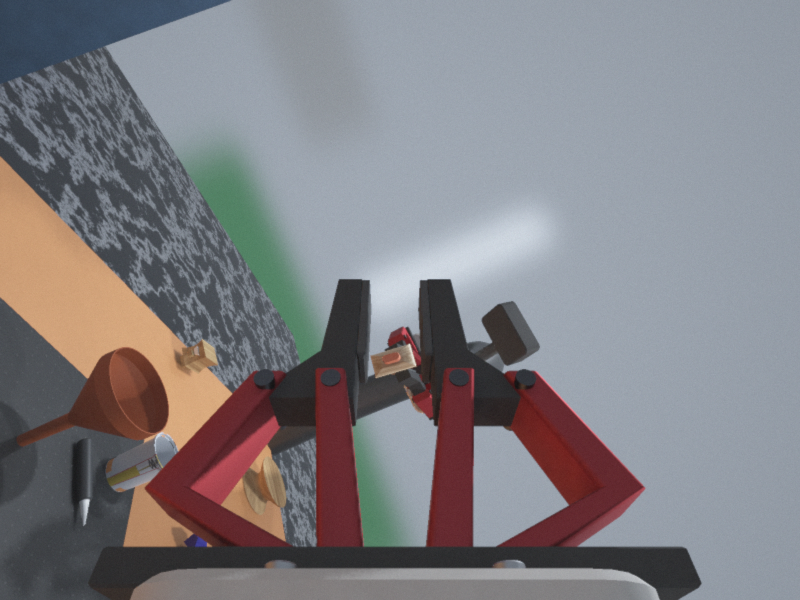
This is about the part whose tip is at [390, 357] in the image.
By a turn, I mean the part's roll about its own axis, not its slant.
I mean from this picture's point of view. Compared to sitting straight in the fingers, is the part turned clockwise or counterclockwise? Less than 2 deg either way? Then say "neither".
Clockwise
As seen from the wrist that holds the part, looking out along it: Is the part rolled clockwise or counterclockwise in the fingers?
Counterclockwise
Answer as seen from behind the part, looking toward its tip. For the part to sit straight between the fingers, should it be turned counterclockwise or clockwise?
Clockwise
